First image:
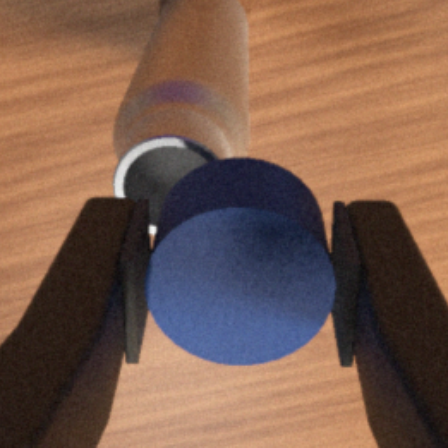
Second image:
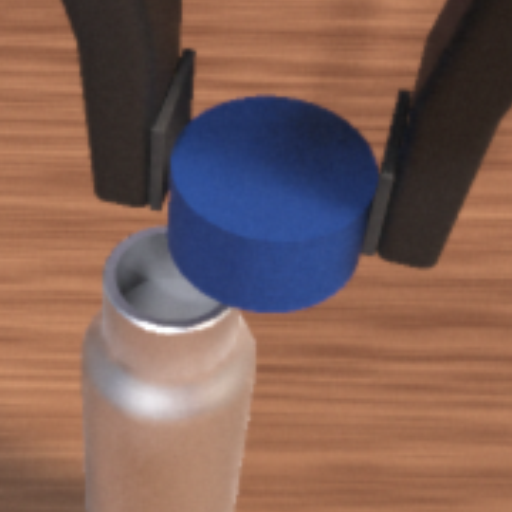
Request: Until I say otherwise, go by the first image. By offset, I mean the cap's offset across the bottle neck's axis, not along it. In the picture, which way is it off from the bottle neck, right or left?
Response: right
